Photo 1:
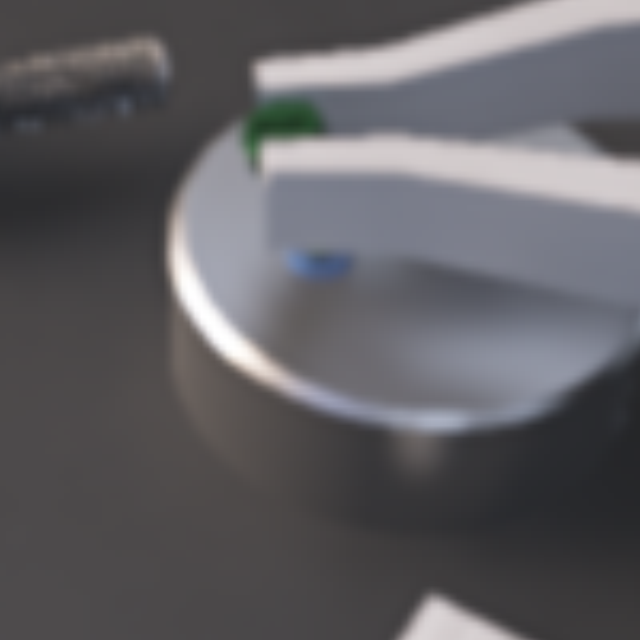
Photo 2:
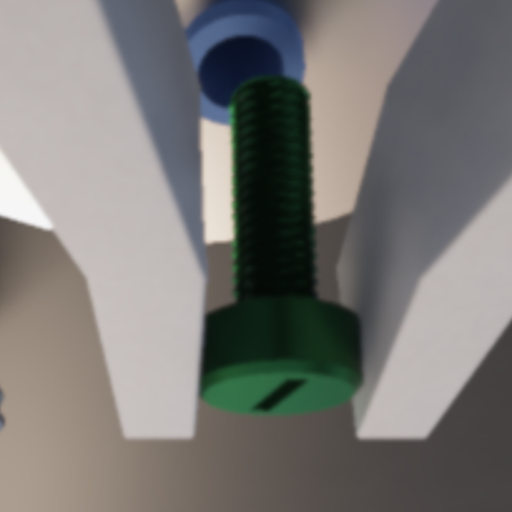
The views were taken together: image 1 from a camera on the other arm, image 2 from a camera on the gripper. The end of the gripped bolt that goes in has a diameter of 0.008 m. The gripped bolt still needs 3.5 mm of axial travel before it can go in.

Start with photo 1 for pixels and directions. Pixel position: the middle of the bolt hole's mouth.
(320, 245)
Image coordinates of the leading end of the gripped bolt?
(322, 242)
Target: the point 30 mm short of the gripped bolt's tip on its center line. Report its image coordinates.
(280, 125)
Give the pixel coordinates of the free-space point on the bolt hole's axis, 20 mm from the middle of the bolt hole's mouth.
(328, 167)
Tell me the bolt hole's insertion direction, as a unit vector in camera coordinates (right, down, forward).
[-0.01, 0.68, 0.74]
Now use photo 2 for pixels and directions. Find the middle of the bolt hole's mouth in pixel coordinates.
(240, 74)
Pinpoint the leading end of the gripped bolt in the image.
(269, 97)
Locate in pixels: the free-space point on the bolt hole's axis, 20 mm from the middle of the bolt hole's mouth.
(252, 219)
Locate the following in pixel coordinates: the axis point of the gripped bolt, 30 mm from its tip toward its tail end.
(277, 392)
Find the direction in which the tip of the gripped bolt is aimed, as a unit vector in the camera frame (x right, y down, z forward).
[0.01, -0.97, 0.23]
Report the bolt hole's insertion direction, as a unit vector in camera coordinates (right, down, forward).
[0.00, -0.85, 0.53]
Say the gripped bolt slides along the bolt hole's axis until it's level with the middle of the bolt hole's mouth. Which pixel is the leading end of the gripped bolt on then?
(267, 74)
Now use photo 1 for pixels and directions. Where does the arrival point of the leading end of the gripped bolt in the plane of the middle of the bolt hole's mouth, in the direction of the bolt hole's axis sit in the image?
(321, 255)
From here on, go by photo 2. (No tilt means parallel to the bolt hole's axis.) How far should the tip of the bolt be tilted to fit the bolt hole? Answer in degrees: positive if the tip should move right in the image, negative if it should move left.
-3.4°
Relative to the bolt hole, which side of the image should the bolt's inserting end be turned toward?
Left
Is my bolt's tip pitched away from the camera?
No.
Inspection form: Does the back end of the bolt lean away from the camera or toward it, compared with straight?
The back end leans 18.1° away from the camera.
